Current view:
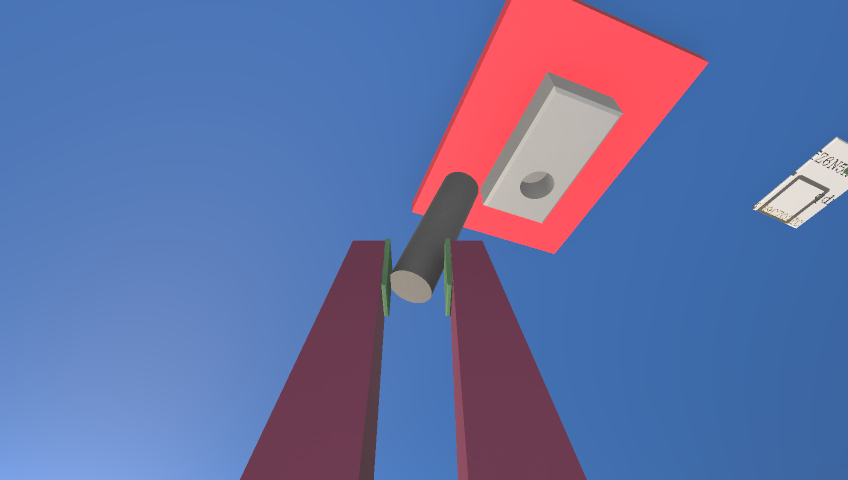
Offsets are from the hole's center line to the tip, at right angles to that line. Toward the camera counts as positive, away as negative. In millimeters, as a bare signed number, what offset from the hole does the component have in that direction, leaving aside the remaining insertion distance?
16.0
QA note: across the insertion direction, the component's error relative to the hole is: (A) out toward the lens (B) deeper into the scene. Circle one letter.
A
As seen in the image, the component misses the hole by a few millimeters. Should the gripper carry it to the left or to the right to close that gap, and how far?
To the right, 22.1 mm
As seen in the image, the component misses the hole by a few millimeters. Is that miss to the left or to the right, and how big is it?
To the left, 22.1 mm
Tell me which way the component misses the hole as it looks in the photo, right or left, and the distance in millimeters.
Left, 22.1 millimeters
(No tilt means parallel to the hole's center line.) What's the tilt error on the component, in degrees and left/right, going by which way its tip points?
20° right
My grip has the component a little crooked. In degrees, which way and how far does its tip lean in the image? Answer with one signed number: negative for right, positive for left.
-20°
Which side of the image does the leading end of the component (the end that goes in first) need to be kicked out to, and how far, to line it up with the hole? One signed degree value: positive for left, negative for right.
20°
